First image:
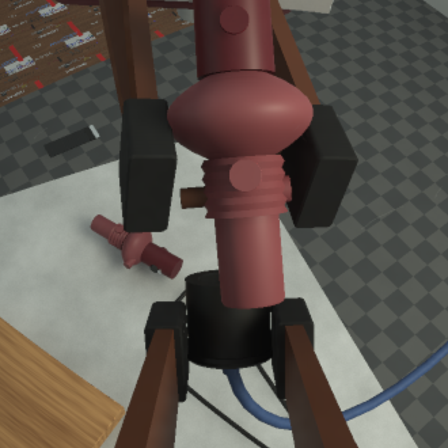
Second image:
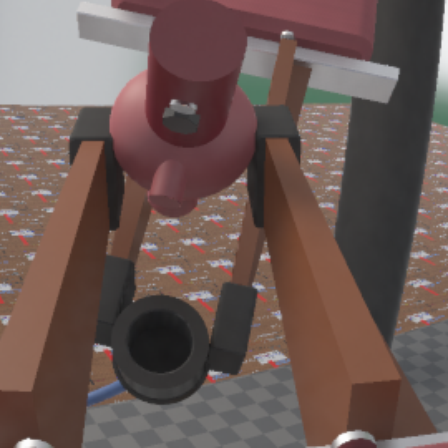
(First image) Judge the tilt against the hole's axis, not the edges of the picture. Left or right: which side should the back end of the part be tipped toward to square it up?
Right
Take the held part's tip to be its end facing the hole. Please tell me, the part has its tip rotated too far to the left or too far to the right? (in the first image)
Too far to the right.
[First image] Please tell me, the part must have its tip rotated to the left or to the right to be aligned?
To the left.
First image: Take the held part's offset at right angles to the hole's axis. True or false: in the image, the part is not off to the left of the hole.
True
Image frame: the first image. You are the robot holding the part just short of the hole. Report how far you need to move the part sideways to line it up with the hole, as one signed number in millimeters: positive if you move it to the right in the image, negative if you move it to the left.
-6.5 mm
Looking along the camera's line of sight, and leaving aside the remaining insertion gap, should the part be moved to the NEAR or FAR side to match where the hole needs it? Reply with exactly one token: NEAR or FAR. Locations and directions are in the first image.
FAR
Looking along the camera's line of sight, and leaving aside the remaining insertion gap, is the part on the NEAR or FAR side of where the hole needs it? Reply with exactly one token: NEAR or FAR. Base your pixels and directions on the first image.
NEAR
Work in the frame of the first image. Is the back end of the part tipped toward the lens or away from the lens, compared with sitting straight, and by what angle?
Away from the lens, 2°
